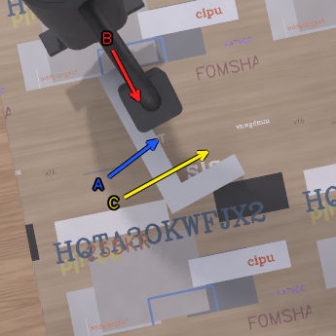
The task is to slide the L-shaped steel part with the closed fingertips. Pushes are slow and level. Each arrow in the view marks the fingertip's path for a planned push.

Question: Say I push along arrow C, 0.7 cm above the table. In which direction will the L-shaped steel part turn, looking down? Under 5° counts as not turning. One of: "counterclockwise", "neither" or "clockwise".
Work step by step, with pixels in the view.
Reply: The push goes from (125, 196) to (206, 152).
In the view, it goes mostly right.
The center of mass is at (164, 151).
The push's line passes below the center of mass.
Pushing right, below the center of mass, turns it counterclockwise.
Answer: counterclockwise
